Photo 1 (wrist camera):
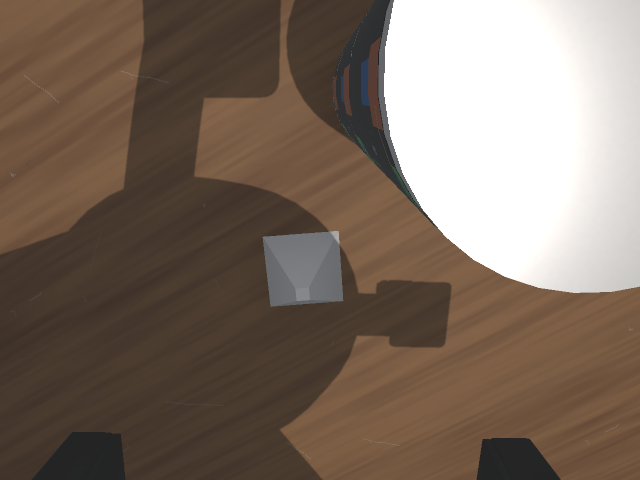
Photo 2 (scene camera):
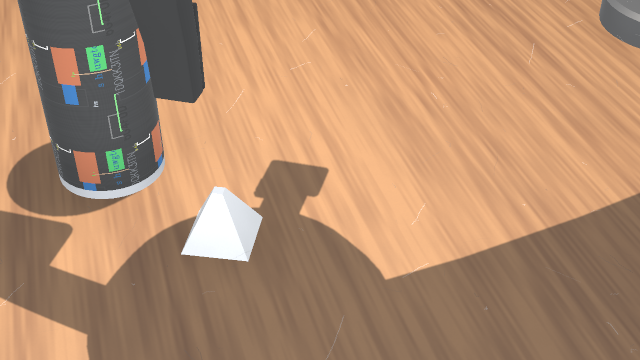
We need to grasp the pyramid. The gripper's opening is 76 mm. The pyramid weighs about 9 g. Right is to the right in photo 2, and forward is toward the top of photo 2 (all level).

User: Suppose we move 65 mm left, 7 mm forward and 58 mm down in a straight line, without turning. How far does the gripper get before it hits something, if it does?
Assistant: About 62 mm
